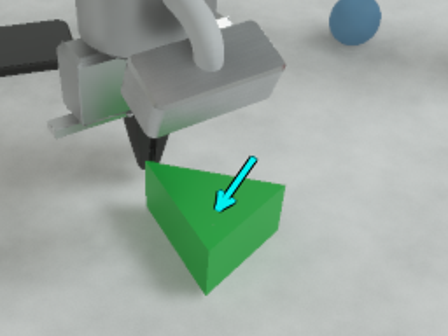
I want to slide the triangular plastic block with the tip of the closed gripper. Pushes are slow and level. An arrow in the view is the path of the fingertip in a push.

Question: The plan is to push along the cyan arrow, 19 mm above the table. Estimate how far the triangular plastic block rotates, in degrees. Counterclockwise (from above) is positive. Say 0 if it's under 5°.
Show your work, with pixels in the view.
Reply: The push goes from (253, 159) to (218, 208).
In the view, it goes mostly down.
The center of mass is at (210, 220).
The push's line passes through the center of mass.
Pushing down, through the center of mass, slides it with almost no turn.
Answer: 0
